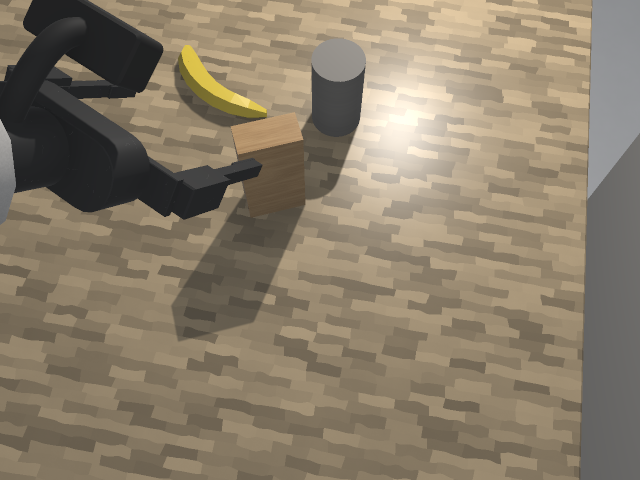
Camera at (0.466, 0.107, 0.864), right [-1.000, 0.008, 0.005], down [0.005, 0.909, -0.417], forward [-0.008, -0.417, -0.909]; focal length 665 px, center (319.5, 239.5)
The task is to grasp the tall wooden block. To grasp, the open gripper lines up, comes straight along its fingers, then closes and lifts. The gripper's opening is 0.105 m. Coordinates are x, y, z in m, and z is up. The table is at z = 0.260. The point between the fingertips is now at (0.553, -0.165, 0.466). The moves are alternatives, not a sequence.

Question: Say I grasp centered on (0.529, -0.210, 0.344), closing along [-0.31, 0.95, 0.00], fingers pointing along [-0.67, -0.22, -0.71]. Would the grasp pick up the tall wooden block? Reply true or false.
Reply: true

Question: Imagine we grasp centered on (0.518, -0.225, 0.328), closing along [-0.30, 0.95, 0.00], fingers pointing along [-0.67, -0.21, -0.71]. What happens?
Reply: It's held firmly, and lifts cleanly.

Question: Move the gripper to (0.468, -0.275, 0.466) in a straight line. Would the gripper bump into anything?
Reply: No.
